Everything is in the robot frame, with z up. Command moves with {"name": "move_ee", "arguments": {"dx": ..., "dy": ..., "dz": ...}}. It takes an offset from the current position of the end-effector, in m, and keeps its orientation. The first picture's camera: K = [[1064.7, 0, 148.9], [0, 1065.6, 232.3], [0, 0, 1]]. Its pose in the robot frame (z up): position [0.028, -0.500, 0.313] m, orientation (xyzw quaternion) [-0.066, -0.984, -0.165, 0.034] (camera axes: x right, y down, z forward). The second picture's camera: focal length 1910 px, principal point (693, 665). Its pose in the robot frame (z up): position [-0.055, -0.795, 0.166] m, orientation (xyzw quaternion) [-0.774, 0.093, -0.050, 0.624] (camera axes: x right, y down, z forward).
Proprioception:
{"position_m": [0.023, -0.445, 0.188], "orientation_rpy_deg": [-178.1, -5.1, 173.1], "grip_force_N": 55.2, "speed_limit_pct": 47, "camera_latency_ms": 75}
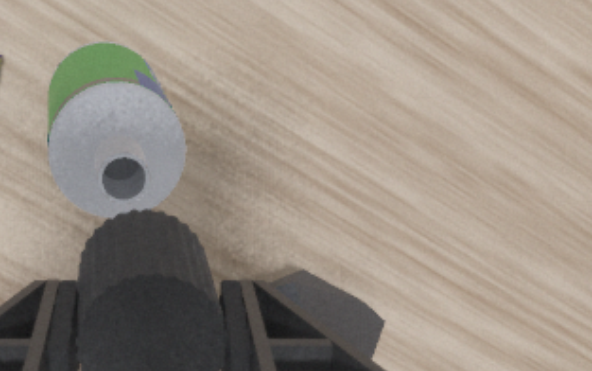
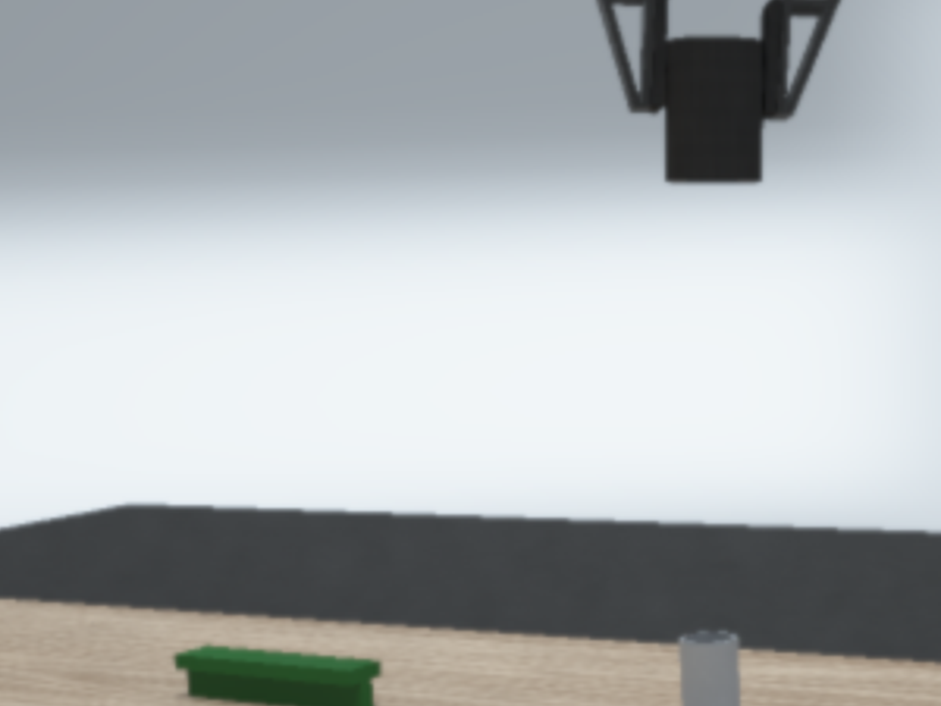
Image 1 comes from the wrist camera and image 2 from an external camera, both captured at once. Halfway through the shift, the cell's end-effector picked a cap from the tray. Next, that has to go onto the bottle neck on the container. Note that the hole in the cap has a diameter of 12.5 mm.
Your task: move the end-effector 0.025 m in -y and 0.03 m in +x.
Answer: {"name": "move_ee", "arguments": {"dx": 0.030, "dy": -0.025, "dz": 0.000}}
